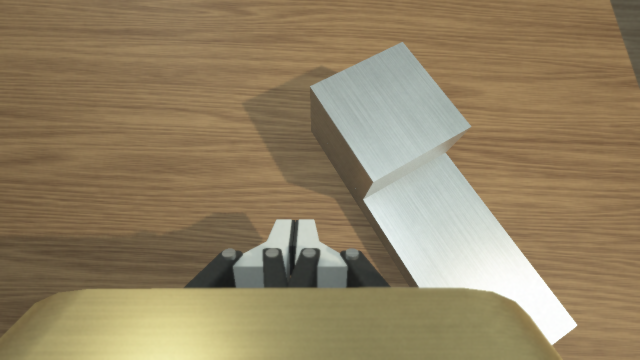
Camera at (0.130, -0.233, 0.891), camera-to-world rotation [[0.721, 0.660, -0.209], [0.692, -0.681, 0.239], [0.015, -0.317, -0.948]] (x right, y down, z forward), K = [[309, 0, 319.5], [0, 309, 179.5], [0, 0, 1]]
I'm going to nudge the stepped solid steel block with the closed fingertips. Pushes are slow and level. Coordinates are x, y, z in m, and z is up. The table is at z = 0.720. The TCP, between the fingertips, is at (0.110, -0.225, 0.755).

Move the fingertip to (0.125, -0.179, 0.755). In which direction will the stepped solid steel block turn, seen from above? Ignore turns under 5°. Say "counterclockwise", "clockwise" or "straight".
straight
